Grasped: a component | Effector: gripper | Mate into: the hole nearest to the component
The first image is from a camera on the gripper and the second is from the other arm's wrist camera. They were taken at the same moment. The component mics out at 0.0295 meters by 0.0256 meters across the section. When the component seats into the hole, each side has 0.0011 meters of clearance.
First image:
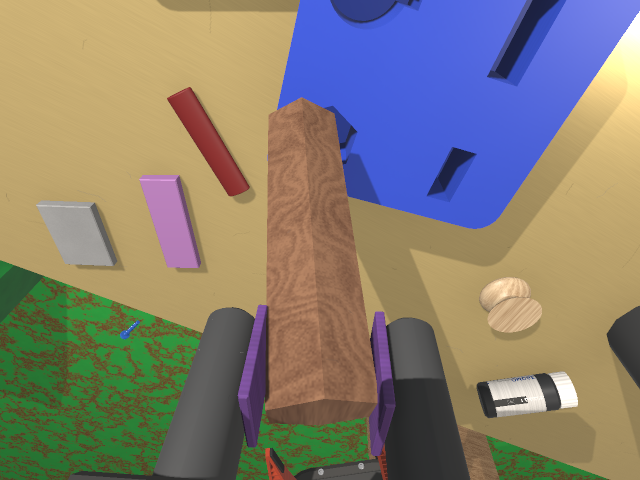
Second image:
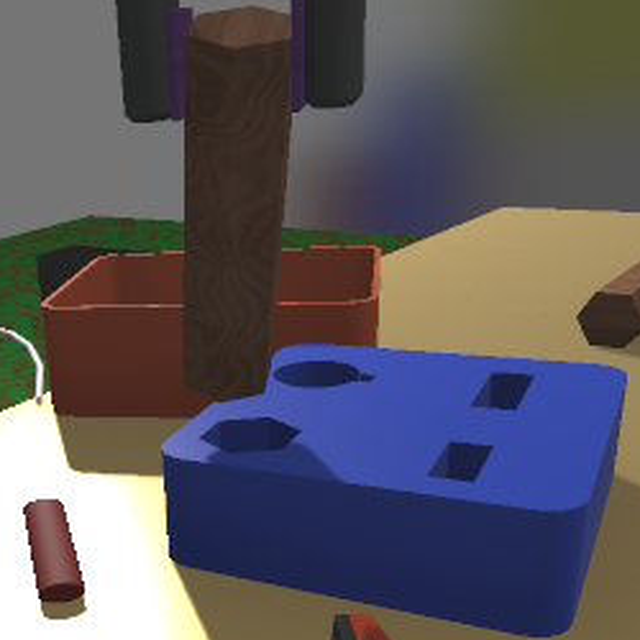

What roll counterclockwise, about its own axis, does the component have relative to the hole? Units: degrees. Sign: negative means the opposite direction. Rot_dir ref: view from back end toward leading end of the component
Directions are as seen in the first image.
14
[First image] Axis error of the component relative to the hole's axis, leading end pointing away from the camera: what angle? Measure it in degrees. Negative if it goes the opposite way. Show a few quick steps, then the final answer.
If it were straight, the component would be seen about 21° from end-on
It's seen about 38° from end-on
Its back end leans 38 - 21 = 17° farther from the camera, so its leading end points closer to the camera
Final answer: -17
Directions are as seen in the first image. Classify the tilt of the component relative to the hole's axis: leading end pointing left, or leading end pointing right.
Left
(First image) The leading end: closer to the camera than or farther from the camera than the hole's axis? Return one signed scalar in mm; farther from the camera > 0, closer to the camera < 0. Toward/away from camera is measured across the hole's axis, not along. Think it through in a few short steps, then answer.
The first image: leading end at (301, 129), hole at (322, 140)
The second image: leading end at (227, 374), hole at (249, 434)
Let g be the gap along the axis, d the offset away from the first image's camera, and s the offset to the right in the first image
s ≈ -9.5 mm
In the first image it looks -3.4 mm out along the axis: 0.37 g + 0.93 d + 0.07 s = -3.4
In the second image it looks 19.1 mm out along the axis: 0.93 g - 0.36 d - 0.1 s = 19.1
Solving: g = 15.9 mm, d = -9.3 mm
Final answer: -9.3
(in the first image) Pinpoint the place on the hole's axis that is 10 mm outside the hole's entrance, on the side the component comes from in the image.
(322, 148)
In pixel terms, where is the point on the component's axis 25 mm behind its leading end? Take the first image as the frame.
(304, 173)
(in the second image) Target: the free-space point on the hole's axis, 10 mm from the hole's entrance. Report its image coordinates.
(249, 404)
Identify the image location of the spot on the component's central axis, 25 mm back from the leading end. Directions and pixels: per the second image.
(230, 307)
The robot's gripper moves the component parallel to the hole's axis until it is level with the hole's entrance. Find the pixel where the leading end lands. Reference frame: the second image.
(228, 421)
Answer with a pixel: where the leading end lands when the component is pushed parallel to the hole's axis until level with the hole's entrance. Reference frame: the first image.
(304, 116)
